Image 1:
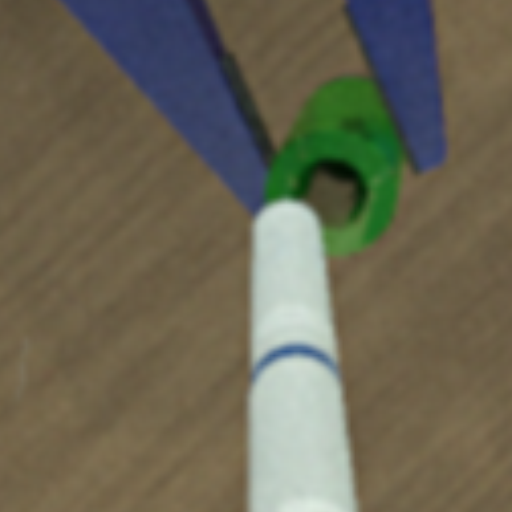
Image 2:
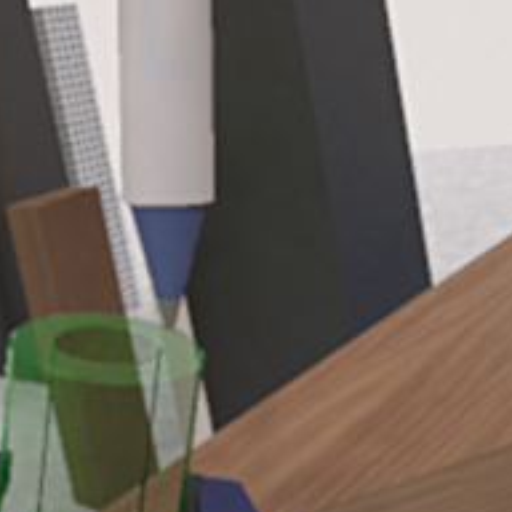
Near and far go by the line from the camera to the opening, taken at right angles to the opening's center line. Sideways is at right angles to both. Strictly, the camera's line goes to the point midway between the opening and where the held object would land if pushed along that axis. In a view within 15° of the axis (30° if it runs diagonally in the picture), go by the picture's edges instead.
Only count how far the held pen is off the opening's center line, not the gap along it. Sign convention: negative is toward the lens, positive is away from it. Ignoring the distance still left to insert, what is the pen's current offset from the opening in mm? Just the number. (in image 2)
-2
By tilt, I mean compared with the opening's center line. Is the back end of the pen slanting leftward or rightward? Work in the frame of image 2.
It slants leftward.
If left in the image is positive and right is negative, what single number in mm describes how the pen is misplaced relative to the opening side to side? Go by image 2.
-6 mm
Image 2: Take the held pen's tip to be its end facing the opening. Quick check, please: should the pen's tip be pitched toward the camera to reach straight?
No
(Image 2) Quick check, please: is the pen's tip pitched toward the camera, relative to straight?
Yes
